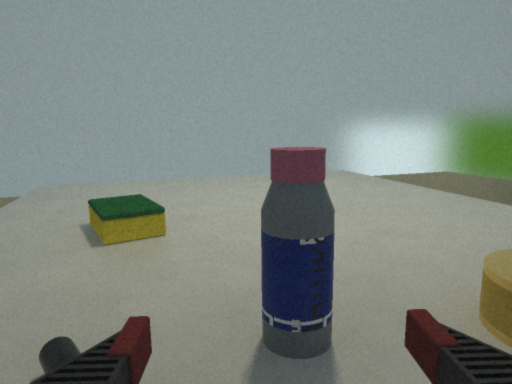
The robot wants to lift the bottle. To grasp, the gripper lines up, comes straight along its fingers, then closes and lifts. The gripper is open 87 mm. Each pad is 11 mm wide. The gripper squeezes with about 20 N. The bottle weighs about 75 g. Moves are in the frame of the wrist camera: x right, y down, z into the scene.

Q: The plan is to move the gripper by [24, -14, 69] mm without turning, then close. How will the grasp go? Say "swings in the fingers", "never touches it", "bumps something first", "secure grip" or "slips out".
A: secure grip

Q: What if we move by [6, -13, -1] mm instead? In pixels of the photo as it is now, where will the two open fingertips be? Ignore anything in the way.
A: [169, 296] and [424, 289]

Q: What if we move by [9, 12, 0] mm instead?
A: [178, 369] and [431, 362]

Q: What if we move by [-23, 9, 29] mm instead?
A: [115, 328] and [322, 323]

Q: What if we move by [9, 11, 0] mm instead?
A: [178, 367] and [431, 359]

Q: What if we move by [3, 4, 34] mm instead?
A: [181, 313] and [381, 308]

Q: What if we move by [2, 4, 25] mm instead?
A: [172, 321] and [384, 315]
